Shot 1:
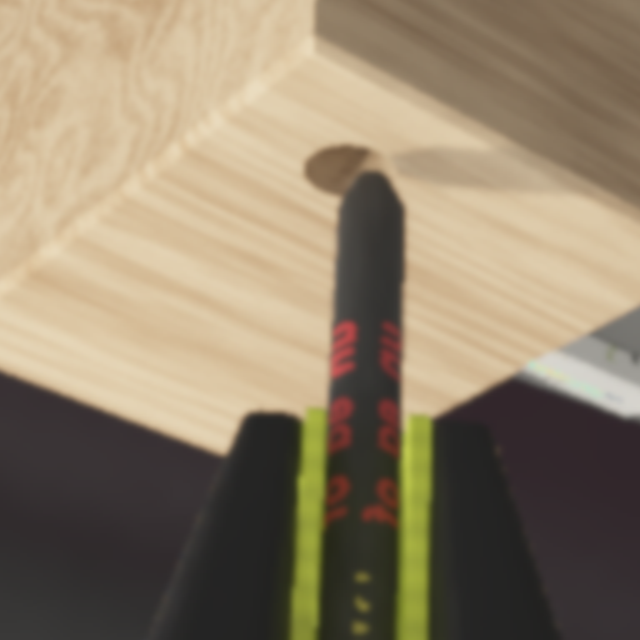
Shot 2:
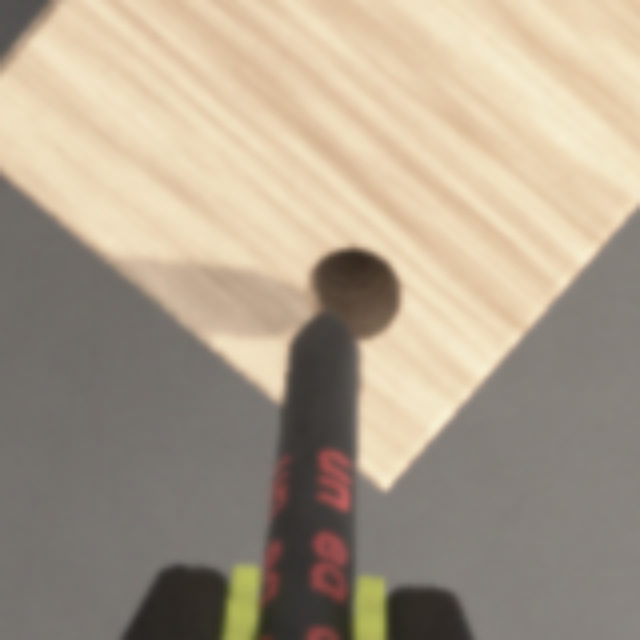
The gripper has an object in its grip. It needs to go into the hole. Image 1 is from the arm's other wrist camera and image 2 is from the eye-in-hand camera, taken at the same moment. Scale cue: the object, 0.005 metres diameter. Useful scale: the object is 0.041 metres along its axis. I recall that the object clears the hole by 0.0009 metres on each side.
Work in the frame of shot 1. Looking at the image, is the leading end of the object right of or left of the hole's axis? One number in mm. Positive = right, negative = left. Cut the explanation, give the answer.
2

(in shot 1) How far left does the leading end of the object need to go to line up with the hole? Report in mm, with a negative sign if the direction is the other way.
2

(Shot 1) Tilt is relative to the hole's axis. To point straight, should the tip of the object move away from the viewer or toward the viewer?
toward

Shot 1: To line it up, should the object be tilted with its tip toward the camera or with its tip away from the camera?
Tilt it 10° with its tip toward the camera.
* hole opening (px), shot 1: [349, 171]
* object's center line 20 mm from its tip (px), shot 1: [365, 399]
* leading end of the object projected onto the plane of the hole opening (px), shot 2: [327, 315]
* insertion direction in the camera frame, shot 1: [0.03, -0.87, 0.50]

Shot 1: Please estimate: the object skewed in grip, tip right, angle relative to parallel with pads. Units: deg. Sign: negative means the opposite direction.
0
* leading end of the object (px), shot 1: [373, 182]

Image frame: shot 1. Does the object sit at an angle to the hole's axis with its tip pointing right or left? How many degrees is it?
0°

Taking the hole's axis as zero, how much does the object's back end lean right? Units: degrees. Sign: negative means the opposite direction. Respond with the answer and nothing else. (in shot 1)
0
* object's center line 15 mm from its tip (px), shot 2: [315, 482]
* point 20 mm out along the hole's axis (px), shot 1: [338, 412]
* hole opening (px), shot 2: [353, 294]
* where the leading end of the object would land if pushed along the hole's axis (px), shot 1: [373, 159]
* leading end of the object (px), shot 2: [326, 328]
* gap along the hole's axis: 2 mm

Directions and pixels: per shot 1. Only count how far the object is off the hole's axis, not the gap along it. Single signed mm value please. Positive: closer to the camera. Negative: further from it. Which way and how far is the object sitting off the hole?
2

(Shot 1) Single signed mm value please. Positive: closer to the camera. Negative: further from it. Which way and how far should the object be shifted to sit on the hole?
-2
